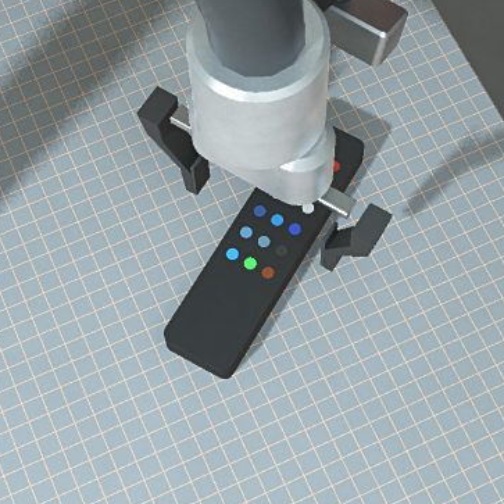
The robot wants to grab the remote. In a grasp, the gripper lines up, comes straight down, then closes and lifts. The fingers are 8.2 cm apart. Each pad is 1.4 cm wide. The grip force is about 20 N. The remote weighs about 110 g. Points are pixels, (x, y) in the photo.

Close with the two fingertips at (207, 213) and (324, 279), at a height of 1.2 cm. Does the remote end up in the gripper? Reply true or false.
true
